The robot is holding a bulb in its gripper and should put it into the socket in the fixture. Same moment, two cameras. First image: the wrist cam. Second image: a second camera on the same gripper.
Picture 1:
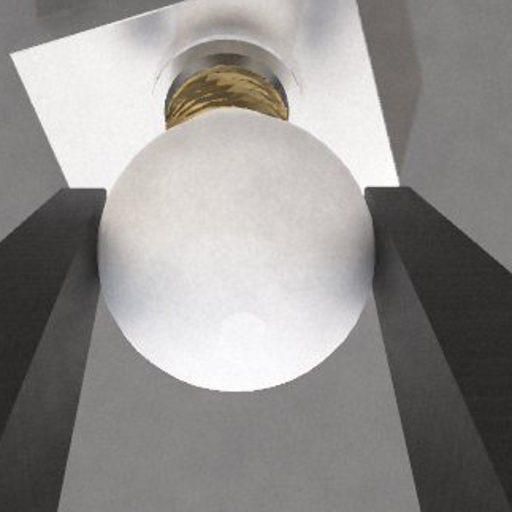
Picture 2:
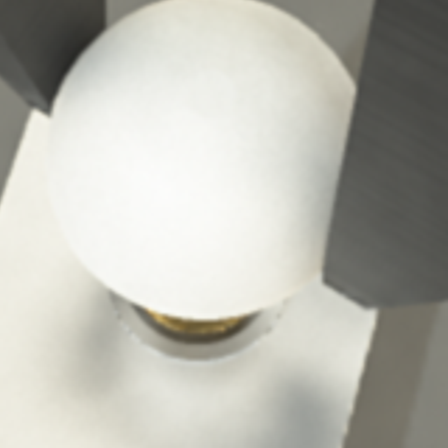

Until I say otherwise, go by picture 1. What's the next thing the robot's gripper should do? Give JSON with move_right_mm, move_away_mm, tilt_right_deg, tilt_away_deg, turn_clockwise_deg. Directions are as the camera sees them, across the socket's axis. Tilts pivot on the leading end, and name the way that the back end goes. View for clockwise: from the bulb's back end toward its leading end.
{"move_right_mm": 0.0, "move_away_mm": 0.0, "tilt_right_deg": -2, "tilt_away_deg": 1, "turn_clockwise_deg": 0}
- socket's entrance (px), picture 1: (226, 113)
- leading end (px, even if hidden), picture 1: (226, 121)
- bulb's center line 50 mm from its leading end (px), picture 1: (235, 239)
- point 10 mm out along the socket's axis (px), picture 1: (226, 131)
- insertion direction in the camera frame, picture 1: [-0.02, -0.46, 0.89]
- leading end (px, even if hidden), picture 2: (197, 265)
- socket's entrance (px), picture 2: (198, 272)
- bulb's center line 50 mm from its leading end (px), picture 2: (204, 167)
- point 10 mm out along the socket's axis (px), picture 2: (197, 256)
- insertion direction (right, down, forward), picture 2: [0.10, 0.26, 0.96]
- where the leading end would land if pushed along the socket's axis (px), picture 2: (198, 272)
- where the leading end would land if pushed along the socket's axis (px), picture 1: (226, 113)
